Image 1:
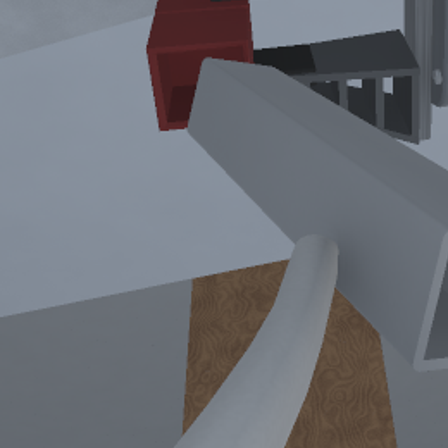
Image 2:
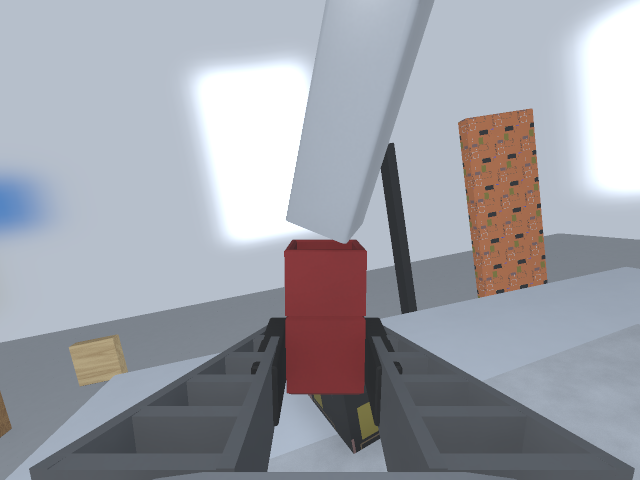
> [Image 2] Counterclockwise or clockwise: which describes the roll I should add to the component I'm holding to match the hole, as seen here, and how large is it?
Counterclockwise, 21°.
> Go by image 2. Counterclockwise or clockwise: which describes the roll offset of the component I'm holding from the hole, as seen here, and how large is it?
Clockwise, 21°.
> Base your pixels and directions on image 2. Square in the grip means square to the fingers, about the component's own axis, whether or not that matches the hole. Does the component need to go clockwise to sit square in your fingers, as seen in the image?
No
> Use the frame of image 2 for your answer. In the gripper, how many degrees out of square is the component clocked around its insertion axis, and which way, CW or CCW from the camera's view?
16° CW
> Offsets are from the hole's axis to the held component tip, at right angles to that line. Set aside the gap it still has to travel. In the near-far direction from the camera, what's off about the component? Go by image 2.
It's too near the camera.
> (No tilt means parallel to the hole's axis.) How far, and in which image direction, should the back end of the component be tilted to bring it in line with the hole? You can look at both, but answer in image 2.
13° to the left
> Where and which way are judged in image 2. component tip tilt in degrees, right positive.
-13
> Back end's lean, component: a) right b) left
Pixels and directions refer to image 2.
a
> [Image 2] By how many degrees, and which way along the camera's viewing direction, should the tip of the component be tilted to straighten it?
21° toward the camera
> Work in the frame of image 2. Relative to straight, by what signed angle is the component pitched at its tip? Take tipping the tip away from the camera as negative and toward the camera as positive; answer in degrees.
-21°
